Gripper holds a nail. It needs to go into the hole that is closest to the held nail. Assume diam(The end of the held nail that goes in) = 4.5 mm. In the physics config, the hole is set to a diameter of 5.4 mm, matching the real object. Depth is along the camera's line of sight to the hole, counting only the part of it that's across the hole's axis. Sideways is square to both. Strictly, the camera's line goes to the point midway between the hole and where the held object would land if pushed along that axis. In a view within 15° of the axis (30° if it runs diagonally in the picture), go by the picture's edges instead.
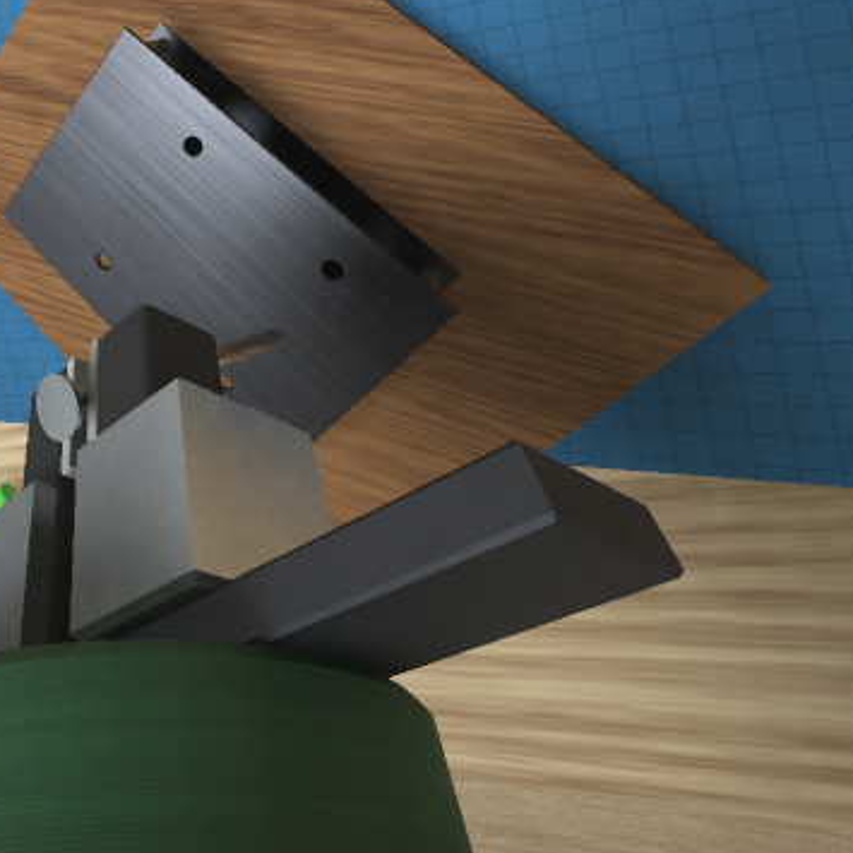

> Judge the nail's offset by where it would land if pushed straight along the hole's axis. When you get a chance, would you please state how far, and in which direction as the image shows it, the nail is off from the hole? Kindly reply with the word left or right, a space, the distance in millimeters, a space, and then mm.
left 2.9 mm
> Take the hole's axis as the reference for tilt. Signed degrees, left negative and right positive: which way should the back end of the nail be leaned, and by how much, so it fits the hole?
+19°
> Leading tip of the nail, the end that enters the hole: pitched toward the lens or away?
Away
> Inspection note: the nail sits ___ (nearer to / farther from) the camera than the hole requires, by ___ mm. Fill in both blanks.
Farther from, 8.6 mm
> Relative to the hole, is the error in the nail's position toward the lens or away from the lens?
Away from the lens
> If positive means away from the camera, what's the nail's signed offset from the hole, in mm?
+8.6 mm
